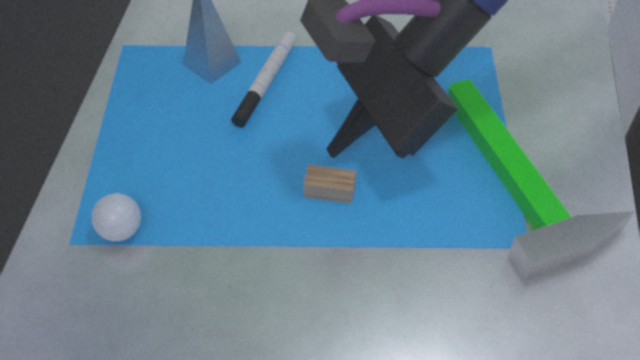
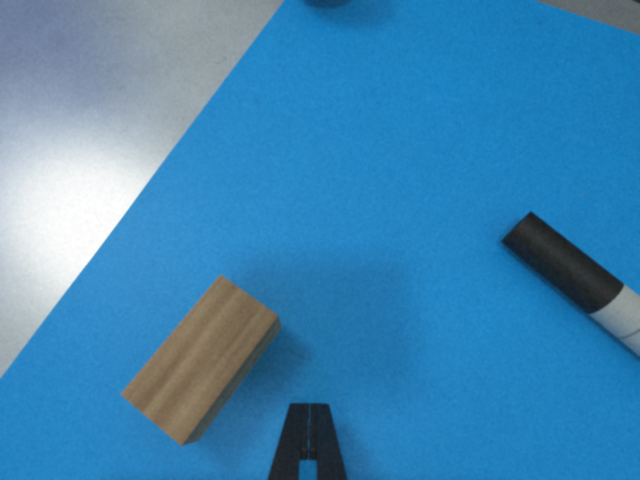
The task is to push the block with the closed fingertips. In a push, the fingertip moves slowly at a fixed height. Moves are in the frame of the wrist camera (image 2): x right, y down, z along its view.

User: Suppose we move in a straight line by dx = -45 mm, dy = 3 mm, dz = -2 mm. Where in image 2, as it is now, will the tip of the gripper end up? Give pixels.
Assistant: (165, 419)

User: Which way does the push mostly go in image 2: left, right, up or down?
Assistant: left

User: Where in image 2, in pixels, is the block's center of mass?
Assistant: (209, 357)

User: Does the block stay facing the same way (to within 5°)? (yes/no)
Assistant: no

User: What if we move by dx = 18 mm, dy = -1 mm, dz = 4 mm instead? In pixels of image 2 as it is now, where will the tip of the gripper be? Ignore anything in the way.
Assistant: (365, 398)

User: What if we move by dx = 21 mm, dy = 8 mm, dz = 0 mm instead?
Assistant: (375, 433)

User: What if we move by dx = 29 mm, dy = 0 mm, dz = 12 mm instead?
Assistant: (392, 393)
